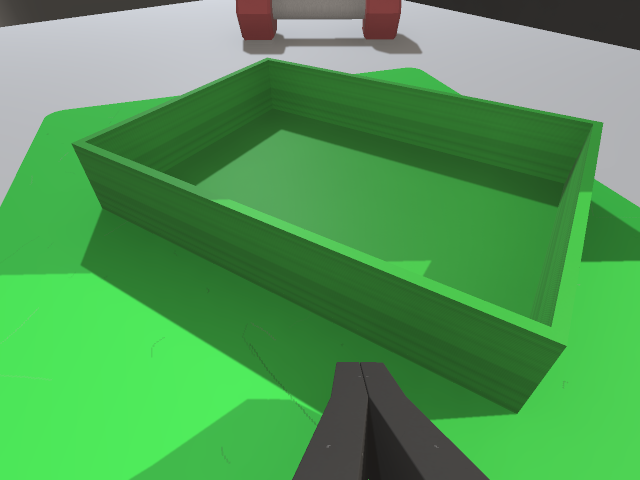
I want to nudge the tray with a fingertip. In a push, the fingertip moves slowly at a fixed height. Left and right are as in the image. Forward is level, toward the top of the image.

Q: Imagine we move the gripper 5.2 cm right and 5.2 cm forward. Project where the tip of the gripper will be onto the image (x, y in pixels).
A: (484, 267)

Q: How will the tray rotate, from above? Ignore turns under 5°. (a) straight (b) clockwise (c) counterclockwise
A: c

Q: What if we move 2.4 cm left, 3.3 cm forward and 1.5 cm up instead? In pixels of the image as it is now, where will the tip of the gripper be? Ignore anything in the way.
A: (281, 279)
